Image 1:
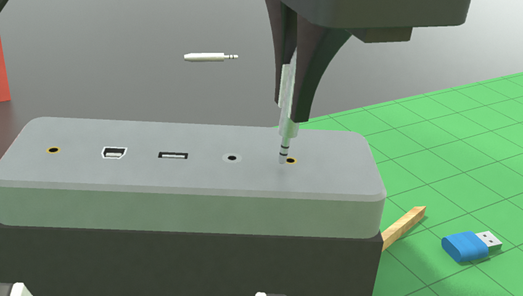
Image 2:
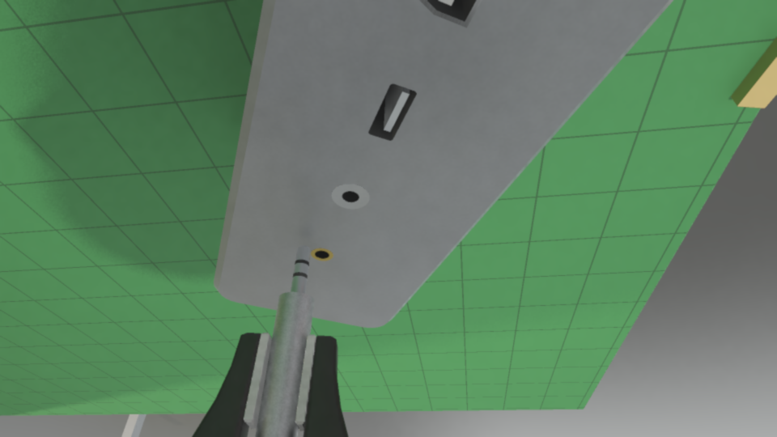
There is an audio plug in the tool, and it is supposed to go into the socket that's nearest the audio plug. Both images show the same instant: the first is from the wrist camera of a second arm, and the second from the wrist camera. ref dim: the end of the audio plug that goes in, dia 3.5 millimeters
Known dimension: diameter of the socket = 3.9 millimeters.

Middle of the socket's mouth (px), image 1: (290, 160)
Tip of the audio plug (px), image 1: (281, 162)
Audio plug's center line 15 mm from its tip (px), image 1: (287, 131)
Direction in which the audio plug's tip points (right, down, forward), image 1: [-0.15, 0.88, 0.46]
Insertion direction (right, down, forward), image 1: [-0.07, 0.87, 0.50]
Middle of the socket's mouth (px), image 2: (322, 254)
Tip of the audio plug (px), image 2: (304, 248)
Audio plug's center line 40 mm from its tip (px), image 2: (279, 416)
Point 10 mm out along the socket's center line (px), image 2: (317, 287)
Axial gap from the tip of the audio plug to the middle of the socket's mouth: 2.1 mm
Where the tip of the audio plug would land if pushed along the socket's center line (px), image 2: (305, 241)
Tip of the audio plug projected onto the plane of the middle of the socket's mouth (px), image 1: (281, 166)
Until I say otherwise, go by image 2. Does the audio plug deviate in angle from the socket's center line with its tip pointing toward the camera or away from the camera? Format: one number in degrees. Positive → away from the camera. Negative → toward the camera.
-5
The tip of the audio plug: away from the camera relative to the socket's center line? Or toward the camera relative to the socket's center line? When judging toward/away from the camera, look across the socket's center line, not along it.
Toward
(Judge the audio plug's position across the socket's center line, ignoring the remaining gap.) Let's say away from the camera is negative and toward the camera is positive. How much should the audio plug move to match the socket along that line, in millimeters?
-5.0 mm
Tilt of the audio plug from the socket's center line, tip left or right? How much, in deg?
Left, 1 degree
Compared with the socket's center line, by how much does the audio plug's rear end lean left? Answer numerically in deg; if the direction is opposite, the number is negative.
-1
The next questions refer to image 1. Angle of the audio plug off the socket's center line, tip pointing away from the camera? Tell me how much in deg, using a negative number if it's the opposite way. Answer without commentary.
-3
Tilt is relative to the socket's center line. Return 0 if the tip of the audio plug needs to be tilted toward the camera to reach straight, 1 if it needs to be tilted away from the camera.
1
